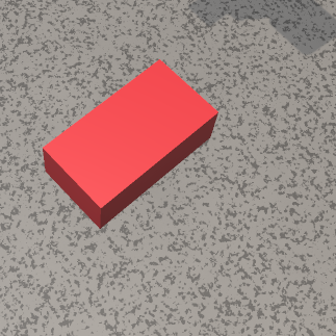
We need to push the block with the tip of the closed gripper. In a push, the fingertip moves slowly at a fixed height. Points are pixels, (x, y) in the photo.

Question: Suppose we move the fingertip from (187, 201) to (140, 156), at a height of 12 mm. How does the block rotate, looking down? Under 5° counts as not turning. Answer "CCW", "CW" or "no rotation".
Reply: no rotation
